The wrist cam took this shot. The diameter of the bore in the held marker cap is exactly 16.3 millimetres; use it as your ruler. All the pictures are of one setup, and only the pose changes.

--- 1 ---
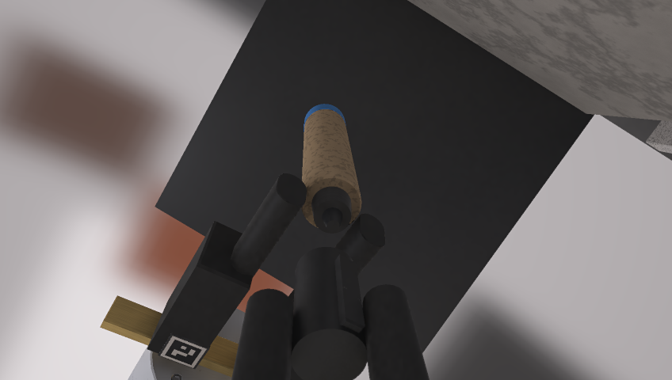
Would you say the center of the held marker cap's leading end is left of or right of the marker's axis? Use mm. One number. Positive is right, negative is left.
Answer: -3.4
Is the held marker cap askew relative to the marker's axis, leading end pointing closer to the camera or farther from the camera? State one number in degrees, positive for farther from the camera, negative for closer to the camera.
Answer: -1
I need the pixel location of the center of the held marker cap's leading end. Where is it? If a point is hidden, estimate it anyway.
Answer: (325, 271)
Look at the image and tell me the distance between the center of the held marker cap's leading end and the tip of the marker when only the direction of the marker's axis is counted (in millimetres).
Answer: 25.0 mm

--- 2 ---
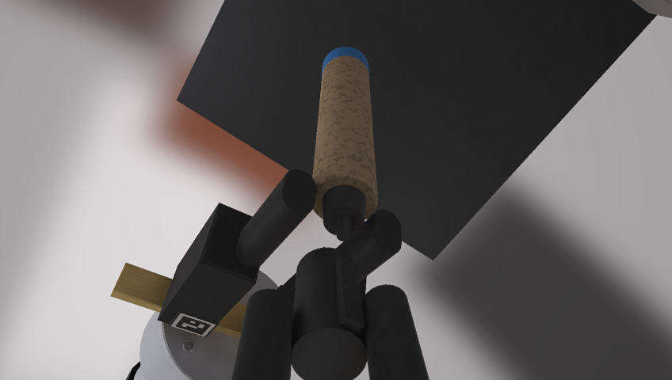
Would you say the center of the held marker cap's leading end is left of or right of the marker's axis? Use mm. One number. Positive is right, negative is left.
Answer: -5.0
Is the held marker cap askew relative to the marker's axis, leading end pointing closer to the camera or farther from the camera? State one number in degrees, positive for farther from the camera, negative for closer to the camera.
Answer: +14
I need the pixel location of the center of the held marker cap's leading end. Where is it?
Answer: (326, 272)
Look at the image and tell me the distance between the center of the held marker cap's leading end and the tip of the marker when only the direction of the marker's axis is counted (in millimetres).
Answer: 11.4 mm

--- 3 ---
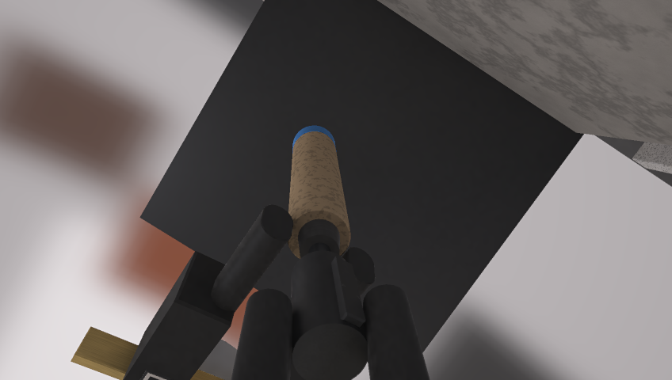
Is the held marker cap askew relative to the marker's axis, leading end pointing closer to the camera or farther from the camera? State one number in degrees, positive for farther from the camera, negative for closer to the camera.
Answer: +2
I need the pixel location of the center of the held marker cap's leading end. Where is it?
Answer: (321, 276)
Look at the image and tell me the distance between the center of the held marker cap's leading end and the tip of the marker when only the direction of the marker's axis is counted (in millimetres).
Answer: 12.2 mm

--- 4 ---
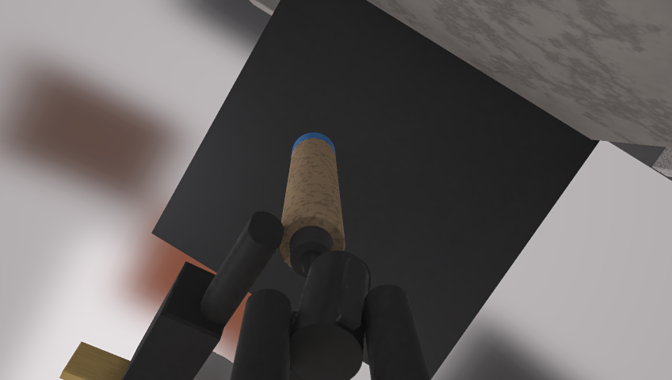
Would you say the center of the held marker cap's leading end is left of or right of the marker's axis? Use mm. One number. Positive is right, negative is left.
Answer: +8.4
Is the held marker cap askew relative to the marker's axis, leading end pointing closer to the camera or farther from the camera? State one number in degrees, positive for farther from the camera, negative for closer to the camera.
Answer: +1
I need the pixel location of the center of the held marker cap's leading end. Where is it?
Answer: (338, 276)
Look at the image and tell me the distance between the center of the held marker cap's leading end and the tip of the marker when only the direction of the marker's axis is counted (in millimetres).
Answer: 4.1 mm

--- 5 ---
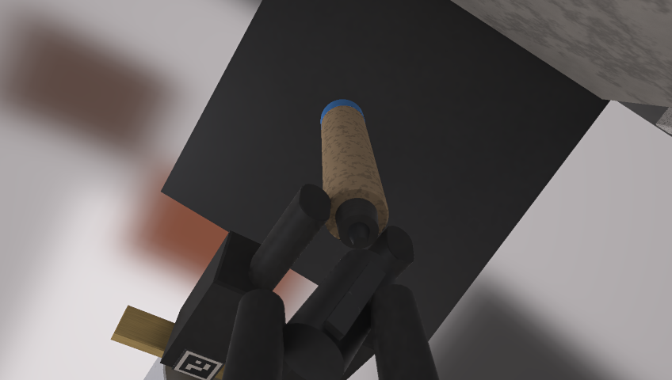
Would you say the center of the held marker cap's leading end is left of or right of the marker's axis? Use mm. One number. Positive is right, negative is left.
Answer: +0.7
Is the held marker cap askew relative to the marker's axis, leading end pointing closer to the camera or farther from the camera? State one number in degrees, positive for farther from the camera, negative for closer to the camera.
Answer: +5
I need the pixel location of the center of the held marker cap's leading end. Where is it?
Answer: (367, 274)
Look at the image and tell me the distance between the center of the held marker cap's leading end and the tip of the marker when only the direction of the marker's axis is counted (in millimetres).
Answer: 14.4 mm
